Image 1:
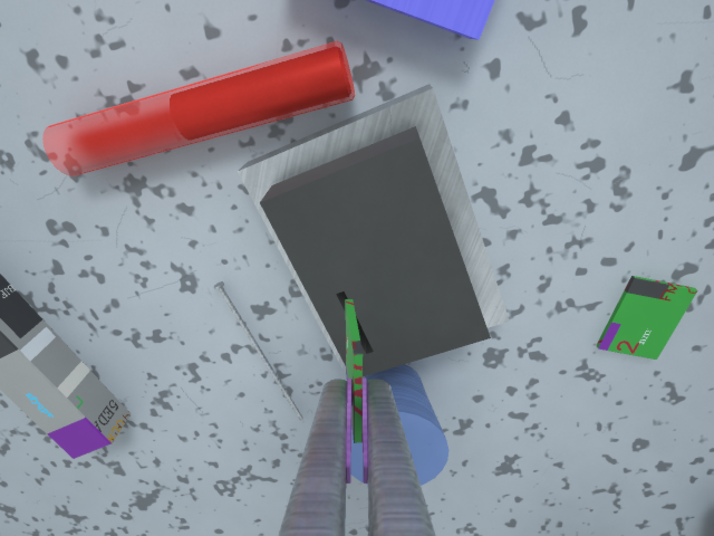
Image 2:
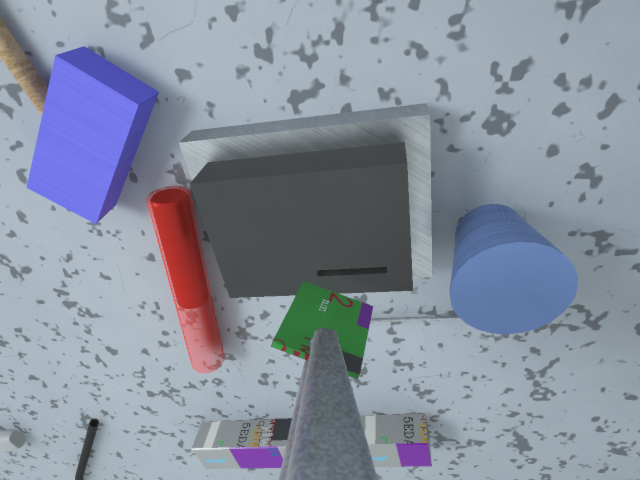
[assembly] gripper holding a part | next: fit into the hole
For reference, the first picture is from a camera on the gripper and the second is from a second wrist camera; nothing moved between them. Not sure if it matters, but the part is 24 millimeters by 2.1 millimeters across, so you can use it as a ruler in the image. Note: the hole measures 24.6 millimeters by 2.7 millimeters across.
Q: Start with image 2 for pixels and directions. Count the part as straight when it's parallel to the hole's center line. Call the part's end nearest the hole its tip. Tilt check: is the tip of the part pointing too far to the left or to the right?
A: right
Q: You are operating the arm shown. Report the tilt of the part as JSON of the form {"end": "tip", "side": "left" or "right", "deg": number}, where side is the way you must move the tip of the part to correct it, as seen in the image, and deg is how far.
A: {"end": "tip", "side": "left", "deg": 6}
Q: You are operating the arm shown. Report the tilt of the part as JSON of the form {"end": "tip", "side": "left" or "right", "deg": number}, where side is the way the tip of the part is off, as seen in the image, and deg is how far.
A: {"end": "tip", "side": "right", "deg": 6}
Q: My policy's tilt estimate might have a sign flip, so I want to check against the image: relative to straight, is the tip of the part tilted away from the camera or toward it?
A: The tip is tilted away from the camera.
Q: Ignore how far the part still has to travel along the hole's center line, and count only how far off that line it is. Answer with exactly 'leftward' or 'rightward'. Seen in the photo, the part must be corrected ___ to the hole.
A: rightward
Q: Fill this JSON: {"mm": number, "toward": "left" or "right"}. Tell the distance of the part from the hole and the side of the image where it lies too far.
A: {"mm": 3.8, "toward": "left"}
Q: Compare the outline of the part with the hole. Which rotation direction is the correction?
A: Counterclockwise
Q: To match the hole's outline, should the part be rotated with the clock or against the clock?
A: against
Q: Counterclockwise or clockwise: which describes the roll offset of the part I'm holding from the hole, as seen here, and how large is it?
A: Clockwise, 23°.
